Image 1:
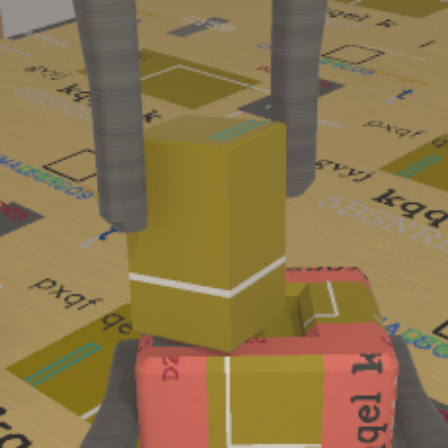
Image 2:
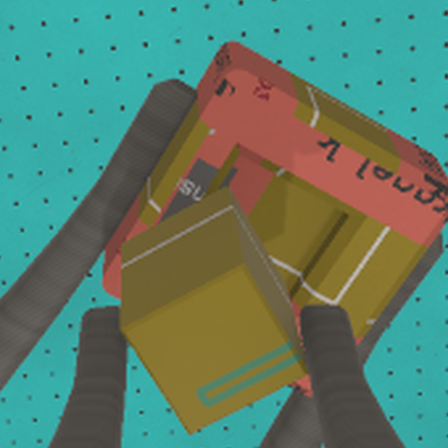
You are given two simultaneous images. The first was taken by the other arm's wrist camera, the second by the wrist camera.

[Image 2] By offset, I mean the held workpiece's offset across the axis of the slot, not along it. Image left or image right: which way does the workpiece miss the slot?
Image left

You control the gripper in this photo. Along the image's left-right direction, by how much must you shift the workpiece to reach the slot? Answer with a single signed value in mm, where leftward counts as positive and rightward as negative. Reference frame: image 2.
-8.0 mm

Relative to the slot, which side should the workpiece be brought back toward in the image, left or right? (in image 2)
Right

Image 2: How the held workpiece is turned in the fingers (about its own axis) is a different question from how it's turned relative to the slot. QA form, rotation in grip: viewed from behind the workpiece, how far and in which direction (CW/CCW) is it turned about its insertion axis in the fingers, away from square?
29° CCW

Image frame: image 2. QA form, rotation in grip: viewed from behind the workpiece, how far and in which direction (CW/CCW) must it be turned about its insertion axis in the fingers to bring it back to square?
29° CW

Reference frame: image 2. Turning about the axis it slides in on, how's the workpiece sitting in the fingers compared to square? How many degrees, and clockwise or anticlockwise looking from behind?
29 degrees anticlockwise

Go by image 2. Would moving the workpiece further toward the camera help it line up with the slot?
Yes

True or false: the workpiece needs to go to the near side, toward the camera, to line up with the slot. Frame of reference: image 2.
True

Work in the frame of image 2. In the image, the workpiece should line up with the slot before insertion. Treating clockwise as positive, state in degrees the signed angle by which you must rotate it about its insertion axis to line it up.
-30°

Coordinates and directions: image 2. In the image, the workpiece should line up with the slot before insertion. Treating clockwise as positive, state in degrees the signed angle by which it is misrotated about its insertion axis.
+30°

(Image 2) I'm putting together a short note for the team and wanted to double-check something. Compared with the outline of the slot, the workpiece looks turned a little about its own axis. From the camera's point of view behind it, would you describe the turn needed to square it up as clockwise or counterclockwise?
Counterclockwise
